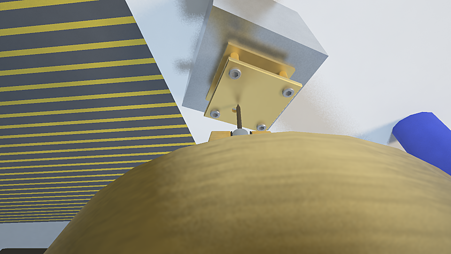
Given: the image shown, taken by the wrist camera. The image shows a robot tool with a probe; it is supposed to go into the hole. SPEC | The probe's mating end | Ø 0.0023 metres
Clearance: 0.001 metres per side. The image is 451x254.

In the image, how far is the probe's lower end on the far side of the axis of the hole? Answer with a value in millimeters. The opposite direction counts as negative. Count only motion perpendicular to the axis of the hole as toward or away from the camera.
-4.3
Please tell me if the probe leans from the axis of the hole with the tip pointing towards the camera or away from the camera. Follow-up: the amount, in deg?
5 degrees away
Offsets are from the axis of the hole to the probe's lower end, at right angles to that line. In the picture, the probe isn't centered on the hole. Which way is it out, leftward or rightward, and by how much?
Rightward, 1.7 mm
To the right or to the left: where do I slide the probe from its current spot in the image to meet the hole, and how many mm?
To the left, 1.7 mm
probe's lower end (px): (238, 104)
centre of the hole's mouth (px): (235, 109)
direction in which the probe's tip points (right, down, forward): [0.01, -0.67, 0.74]
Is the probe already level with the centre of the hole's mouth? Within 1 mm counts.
yes
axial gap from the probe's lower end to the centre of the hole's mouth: 0.2 mm
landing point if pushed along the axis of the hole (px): (238, 104)
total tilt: 5 degrees
